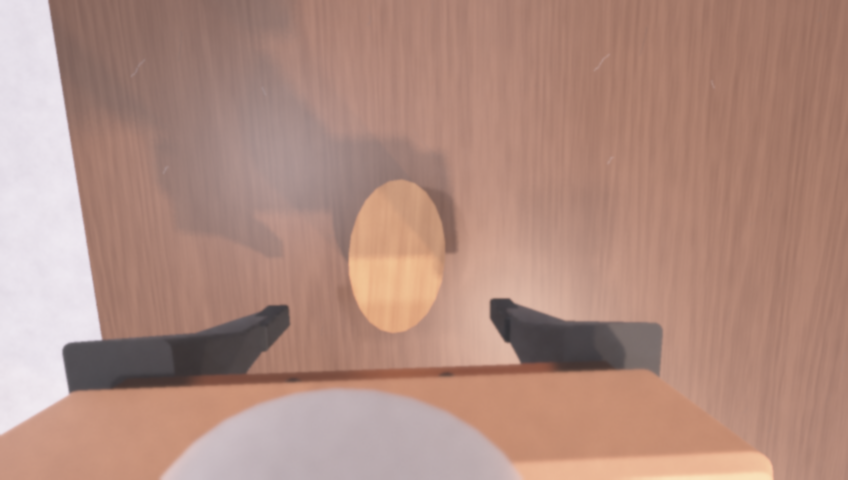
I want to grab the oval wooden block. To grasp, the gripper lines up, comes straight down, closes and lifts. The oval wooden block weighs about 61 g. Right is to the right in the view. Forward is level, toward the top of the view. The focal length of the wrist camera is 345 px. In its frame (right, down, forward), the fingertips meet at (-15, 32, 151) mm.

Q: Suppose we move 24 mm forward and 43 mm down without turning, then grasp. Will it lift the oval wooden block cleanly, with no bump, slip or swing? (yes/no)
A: yes
